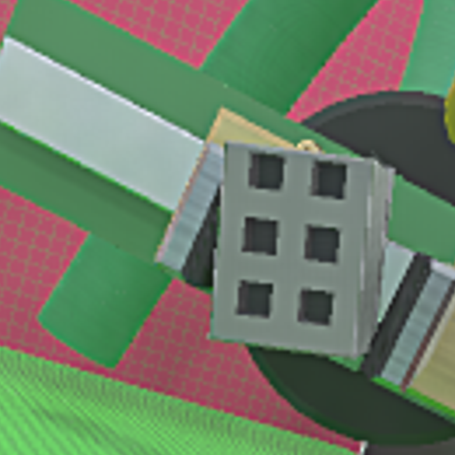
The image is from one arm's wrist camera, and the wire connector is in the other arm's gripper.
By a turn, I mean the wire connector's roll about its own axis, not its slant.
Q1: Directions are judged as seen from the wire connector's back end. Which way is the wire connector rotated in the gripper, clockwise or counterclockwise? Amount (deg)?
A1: 20° clockwise
